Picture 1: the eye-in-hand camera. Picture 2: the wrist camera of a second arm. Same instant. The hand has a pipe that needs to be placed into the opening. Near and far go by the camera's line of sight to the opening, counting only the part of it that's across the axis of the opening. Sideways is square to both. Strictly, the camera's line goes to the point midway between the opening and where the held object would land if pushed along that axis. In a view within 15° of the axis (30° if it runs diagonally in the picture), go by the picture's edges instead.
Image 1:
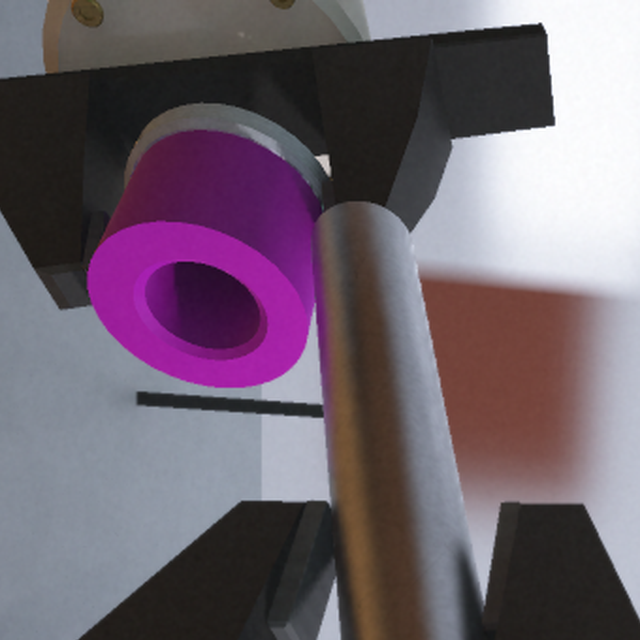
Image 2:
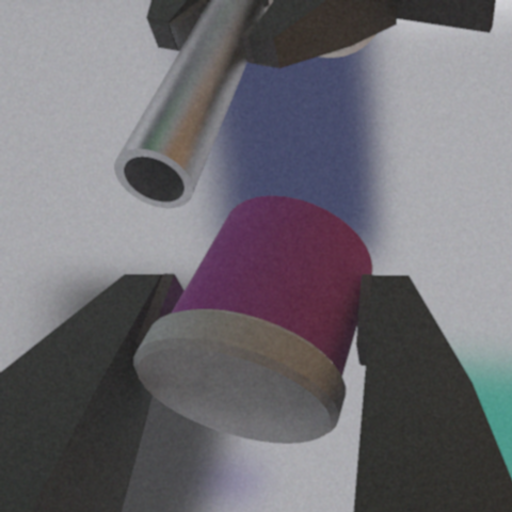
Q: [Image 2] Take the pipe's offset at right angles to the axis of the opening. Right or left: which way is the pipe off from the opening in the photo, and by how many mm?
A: Left, 30.6 mm

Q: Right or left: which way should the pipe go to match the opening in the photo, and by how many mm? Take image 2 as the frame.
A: Right, 30.6 mm

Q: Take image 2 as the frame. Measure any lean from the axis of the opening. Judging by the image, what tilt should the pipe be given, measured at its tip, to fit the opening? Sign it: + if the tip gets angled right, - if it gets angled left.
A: -7.6°

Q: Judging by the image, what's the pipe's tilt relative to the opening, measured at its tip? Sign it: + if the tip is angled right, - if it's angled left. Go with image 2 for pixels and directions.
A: 7.6°
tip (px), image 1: (362, 246)
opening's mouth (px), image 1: (202, 312)
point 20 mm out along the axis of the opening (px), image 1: (174, 395)
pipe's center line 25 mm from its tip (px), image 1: (376, 350)
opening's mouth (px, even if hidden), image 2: (299, 255)
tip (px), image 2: (154, 180)
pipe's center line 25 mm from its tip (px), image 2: (188, 111)
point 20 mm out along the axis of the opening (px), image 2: (325, 195)
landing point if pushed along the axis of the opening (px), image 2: (145, 192)
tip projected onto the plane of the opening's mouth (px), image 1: (365, 232)

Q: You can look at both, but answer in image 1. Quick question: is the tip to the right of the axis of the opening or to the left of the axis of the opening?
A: right

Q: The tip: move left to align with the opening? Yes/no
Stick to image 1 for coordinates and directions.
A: yes

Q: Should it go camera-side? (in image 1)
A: No.

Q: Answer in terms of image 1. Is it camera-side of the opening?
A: Yes.
